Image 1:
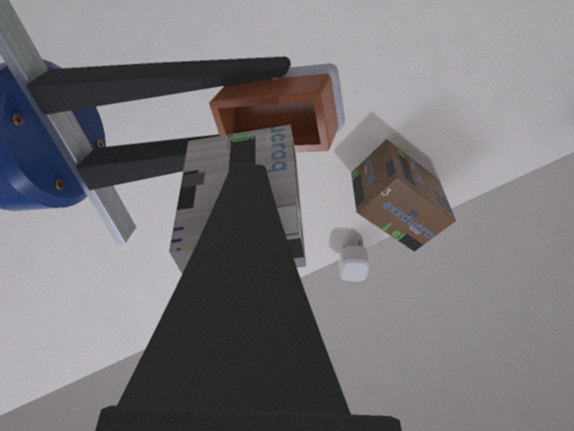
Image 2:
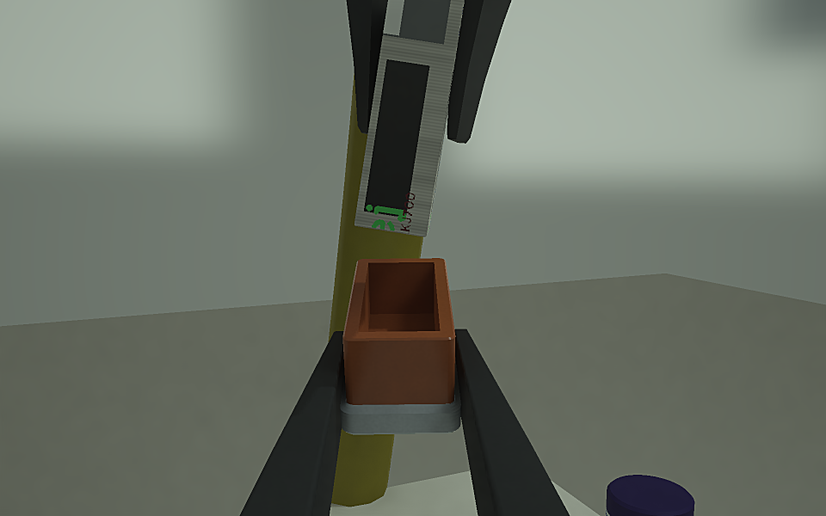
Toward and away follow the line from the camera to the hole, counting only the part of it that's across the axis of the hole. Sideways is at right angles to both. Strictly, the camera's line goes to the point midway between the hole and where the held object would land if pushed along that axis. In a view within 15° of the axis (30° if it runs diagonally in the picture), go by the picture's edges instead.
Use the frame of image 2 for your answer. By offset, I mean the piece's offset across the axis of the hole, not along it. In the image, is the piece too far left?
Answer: Yes
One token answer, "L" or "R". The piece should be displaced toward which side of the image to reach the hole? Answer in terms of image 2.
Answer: R
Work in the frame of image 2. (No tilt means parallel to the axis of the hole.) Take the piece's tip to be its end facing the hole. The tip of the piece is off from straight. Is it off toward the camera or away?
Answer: toward
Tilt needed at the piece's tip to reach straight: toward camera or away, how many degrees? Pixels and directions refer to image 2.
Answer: Away, 17°
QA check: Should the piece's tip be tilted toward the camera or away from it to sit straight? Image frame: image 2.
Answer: The tip should be tilted 17° away from the camera.
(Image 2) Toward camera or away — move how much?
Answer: 3.3 mm away from the camera.
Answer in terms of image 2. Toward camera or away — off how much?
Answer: 3.3 mm toward the camera.
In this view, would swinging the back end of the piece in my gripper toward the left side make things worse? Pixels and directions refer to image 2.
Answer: No
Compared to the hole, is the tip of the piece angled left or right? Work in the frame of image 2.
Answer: Left.
